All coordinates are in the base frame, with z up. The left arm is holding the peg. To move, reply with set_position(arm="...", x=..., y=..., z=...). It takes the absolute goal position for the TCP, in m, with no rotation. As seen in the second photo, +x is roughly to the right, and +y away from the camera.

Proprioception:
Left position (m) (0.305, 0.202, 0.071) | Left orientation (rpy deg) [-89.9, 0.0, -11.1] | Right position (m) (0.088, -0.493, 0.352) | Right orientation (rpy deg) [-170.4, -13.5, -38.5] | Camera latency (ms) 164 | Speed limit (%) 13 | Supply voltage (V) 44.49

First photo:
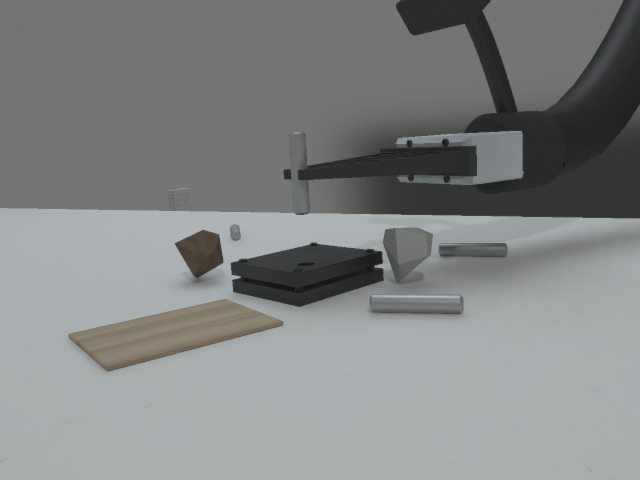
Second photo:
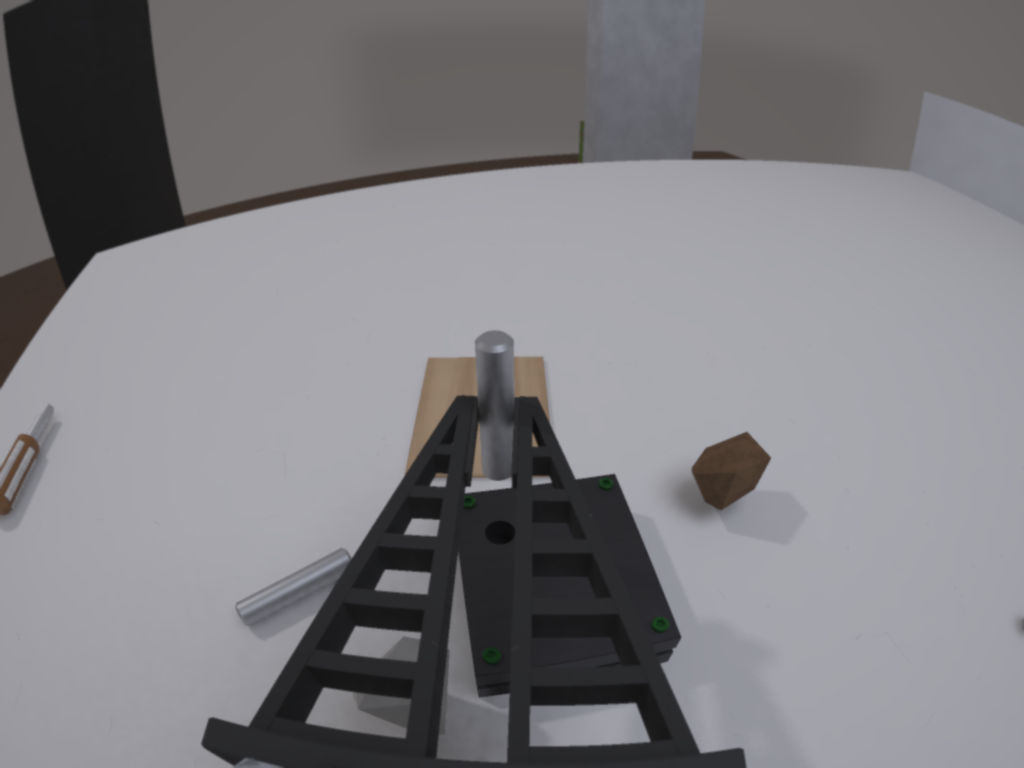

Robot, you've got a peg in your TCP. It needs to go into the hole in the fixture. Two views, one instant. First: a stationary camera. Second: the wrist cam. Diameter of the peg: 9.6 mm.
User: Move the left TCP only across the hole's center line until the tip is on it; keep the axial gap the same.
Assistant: set_position(arm="left", x=0.305, y=0.202, z=0.071)
